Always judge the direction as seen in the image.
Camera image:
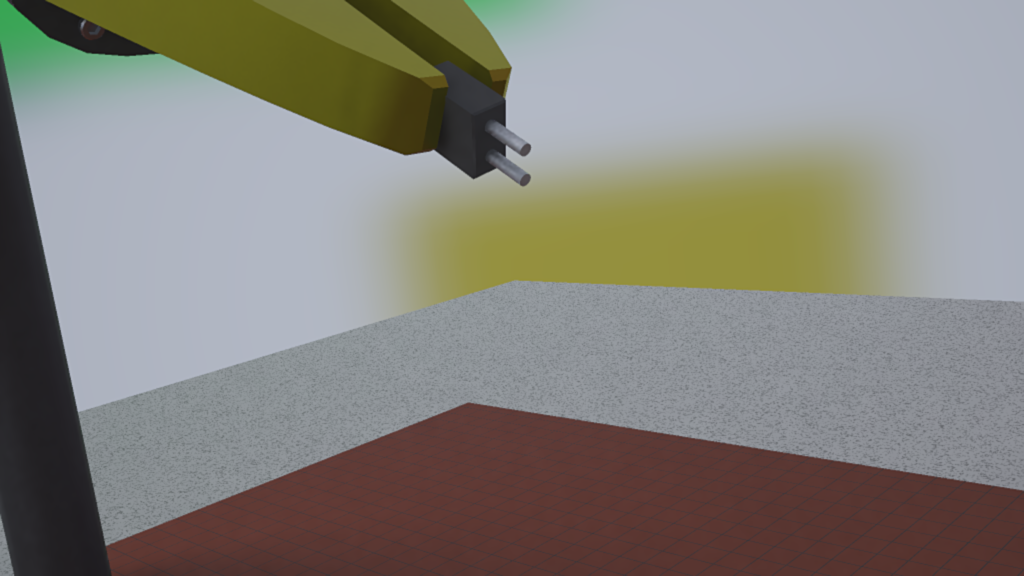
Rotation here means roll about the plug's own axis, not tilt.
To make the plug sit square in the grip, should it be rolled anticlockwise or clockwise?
clockwise
